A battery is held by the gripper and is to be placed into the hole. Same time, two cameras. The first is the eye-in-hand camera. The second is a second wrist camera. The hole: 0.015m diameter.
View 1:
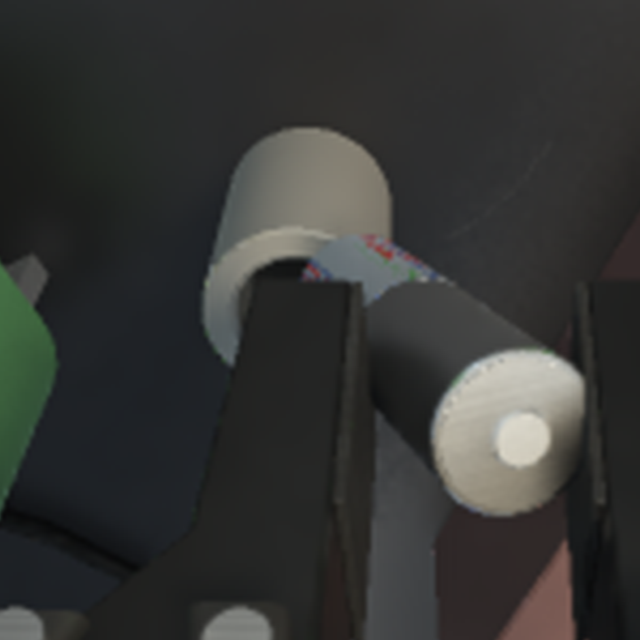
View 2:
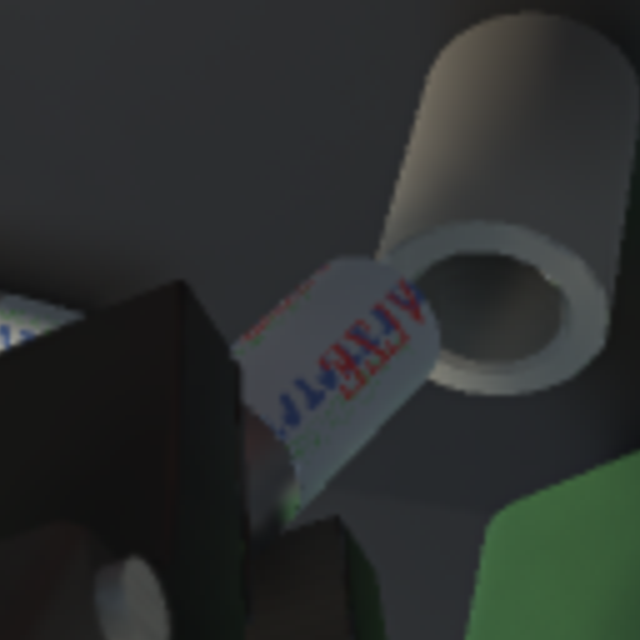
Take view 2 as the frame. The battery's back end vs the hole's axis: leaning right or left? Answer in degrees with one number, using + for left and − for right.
21
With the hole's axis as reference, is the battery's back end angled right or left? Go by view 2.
left
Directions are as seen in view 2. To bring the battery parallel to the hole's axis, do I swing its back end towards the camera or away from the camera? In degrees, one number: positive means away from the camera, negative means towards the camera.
8
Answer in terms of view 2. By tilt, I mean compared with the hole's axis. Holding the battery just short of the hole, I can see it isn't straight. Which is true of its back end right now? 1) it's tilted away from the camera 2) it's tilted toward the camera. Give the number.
2
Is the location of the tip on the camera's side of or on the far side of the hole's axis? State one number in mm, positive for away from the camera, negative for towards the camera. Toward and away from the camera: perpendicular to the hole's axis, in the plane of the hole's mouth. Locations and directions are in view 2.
-3.8
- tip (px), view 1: [358, 294]
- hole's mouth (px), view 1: [296, 315]
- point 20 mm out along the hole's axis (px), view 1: [285, 404]
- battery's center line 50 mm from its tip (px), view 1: [517, 434]
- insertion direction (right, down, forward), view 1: [-0.06, -0.54, 0.84]
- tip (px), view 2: [373, 323]
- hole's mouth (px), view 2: [484, 315]
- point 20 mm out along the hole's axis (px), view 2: [450, 472]
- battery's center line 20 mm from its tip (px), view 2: [255, 437]
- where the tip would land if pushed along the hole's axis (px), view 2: [389, 266]
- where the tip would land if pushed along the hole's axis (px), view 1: [359, 263]
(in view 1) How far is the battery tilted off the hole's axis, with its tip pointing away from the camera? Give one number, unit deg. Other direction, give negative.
17
